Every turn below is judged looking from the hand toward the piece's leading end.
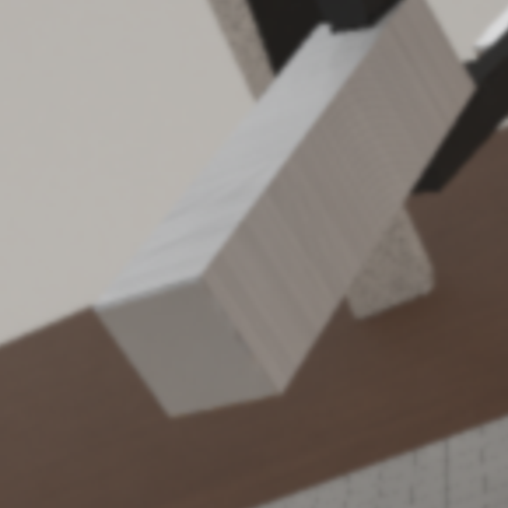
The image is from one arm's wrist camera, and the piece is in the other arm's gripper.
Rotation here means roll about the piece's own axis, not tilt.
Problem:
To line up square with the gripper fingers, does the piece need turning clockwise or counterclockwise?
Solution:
Counterclockwise
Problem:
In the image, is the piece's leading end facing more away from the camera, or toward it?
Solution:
Toward
